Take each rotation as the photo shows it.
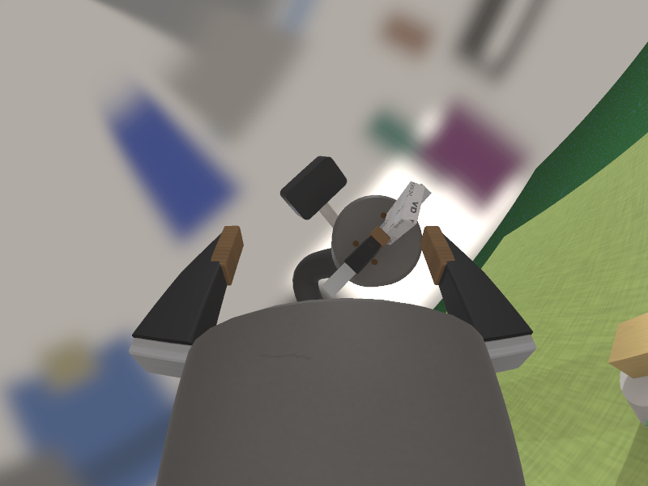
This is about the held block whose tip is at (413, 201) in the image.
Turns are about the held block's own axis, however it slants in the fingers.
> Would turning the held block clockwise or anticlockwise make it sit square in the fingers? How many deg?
26.7° clockwise
